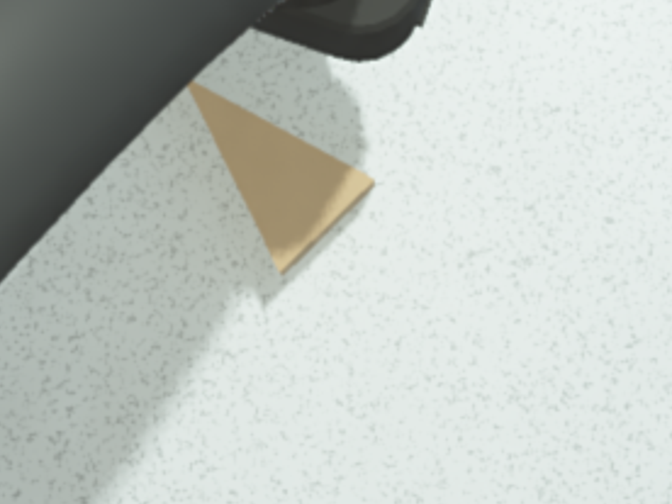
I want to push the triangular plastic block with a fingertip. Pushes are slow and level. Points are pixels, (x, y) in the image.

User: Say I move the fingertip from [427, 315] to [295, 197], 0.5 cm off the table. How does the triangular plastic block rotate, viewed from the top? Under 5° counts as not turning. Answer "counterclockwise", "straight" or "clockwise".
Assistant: straight
